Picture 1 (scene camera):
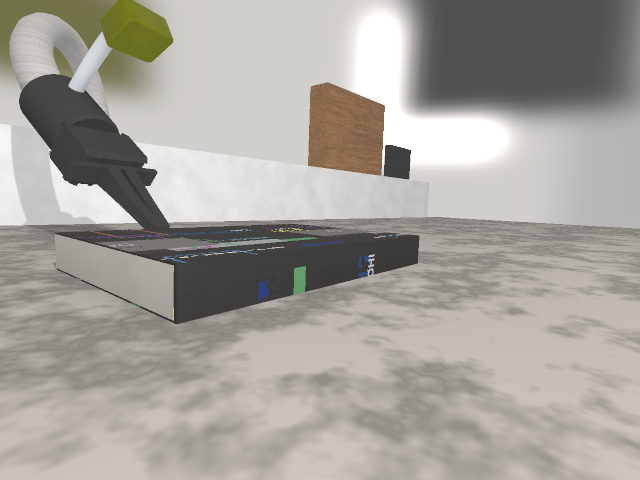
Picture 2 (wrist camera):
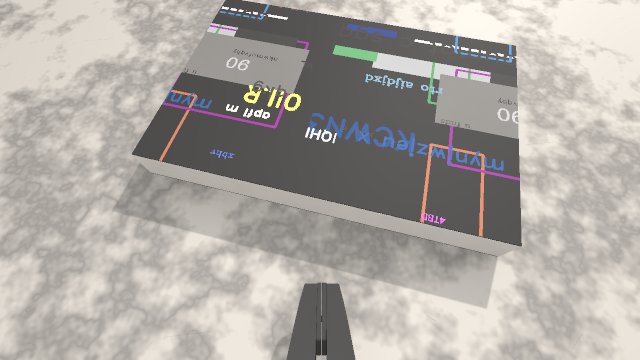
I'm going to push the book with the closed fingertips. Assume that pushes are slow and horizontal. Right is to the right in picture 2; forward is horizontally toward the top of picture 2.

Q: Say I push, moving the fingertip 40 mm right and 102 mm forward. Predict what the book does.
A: It slides, and turns counterclockwise by about 20° (seen from above).

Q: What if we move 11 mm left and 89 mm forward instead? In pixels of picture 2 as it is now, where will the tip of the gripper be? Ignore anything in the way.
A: (304, 139)

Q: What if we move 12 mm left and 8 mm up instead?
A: (296, 287)
